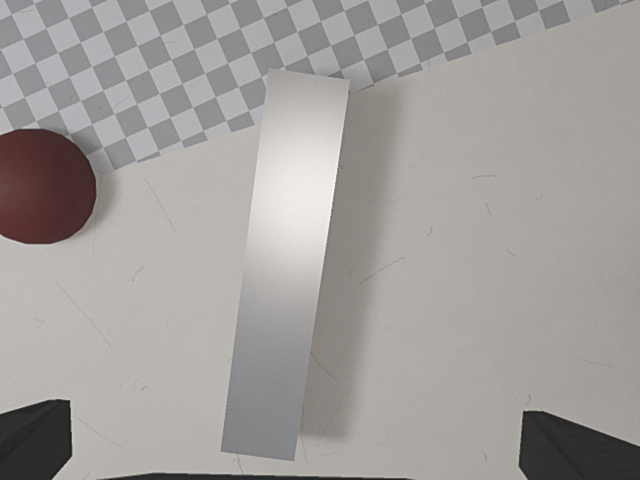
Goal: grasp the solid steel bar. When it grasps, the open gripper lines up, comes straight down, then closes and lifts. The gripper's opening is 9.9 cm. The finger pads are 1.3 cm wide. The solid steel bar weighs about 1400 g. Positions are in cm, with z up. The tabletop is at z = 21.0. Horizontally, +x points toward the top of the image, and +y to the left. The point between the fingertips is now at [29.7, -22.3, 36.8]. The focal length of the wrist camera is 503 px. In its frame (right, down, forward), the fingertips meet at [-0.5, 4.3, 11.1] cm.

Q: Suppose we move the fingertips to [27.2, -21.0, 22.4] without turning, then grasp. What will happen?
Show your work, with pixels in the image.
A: Open fingertips: [186, 331] and [380, 336]
Their height above the table: 1.4 cm
Way in: clear.
The fingers overlap it by 1.2 cm from their tips.
Width at the pads: 3.8 cm
Once gripped, the pads press on it about 5° from head-on.
Weight: about 1400 g
Center of mass: [283, 269], 3.4 cm horizontally from the middle of where it's gripped
That's more twist than the pads can resist.
Answer: It swings in the fingers, since they grip too far from its center of mass.
